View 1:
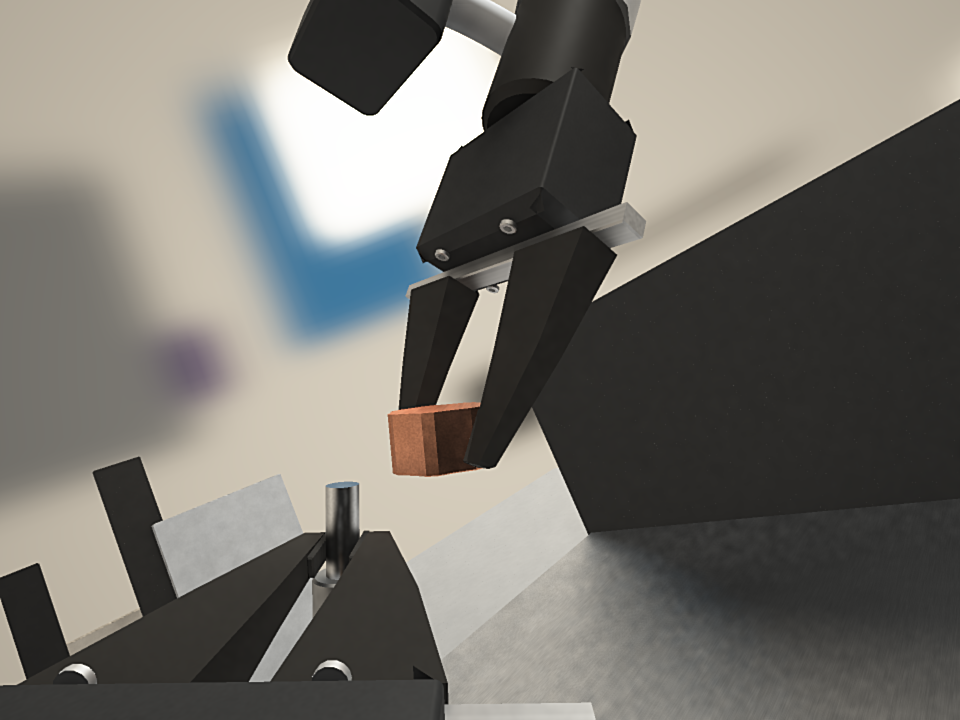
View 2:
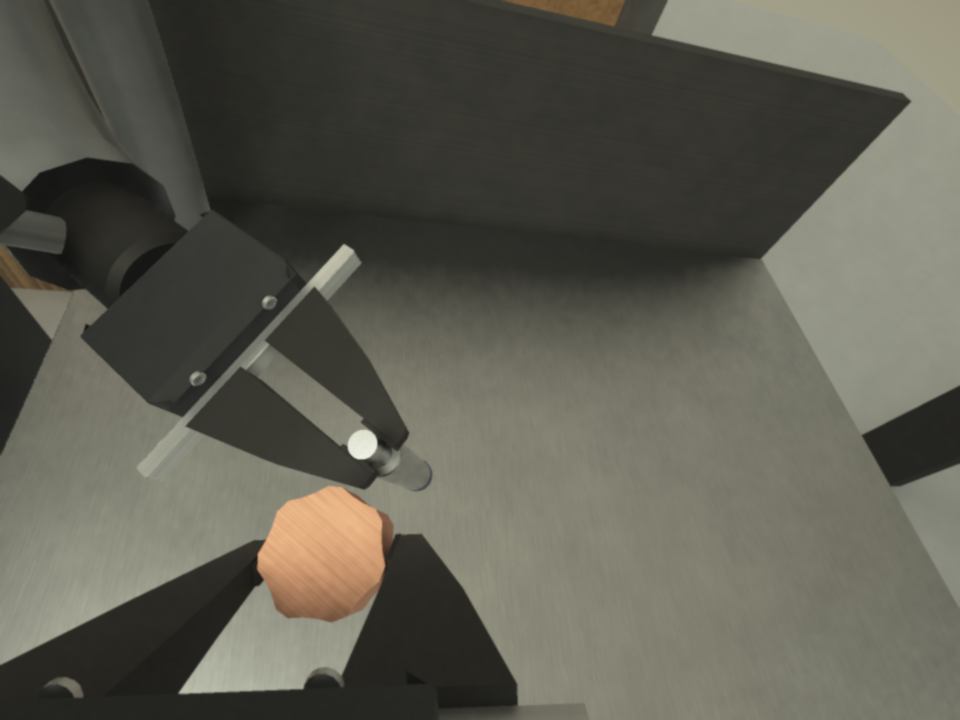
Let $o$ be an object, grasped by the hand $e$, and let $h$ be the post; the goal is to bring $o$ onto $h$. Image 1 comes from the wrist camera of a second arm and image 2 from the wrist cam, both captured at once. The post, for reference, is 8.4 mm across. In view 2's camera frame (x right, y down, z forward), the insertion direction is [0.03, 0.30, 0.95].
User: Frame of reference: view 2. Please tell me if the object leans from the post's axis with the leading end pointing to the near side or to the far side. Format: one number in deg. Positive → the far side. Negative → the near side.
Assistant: 0
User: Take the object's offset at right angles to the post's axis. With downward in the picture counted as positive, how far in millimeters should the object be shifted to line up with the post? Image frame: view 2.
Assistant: -29.3 mm
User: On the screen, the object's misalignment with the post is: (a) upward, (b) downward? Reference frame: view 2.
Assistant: (b) downward
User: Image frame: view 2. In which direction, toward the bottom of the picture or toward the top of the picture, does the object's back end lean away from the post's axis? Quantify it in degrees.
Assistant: Up, 4°
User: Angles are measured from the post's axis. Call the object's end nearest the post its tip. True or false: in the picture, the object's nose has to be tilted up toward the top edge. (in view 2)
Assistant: True
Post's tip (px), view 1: (342, 484)
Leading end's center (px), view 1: (444, 465)
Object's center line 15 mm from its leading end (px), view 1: (439, 413)
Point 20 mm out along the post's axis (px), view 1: (341, 406)
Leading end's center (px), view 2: (341, 553)
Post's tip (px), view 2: (362, 444)
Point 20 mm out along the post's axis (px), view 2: (342, 433)
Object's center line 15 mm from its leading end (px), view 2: (324, 552)
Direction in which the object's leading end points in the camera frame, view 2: [0.01, 0.37, 0.93]
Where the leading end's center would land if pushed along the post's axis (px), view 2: (343, 552)
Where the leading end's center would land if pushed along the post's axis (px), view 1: (444, 472)
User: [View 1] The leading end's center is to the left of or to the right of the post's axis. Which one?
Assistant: Right
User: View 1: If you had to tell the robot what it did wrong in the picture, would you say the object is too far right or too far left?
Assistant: I'd say it's too far right.
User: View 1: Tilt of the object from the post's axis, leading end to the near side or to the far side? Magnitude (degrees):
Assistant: Far side, 1°
